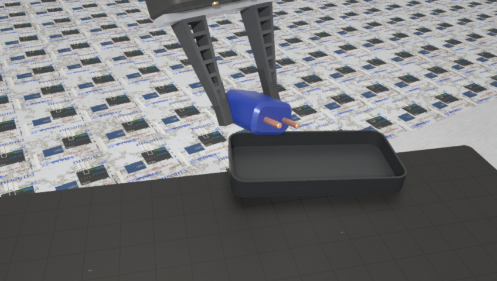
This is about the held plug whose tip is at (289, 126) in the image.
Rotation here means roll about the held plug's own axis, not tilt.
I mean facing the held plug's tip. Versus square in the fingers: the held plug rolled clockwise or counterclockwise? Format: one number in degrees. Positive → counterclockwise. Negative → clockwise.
-20
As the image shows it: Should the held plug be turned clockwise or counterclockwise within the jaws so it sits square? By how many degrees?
20° counterclockwise
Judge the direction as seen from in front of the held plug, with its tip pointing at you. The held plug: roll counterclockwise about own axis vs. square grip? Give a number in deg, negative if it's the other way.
-20
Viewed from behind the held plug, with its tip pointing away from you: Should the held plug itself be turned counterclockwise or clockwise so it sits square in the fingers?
Clockwise
